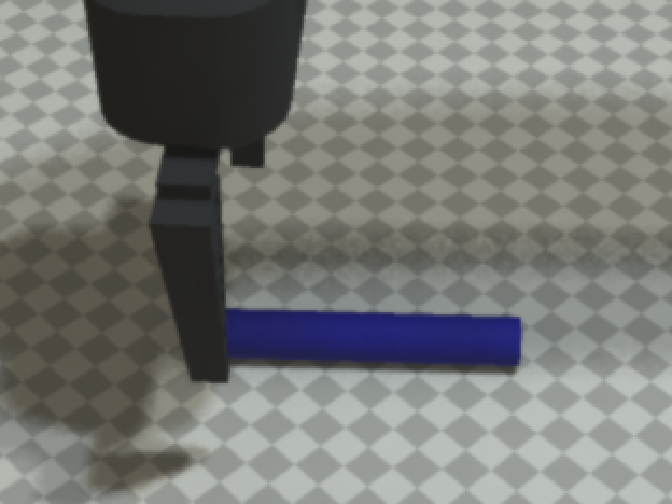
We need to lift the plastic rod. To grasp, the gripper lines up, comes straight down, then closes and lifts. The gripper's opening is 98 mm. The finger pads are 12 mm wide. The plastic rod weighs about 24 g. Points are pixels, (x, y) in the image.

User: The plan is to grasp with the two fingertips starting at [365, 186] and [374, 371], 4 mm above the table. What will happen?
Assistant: It's held firmly, and lifts cleanly.
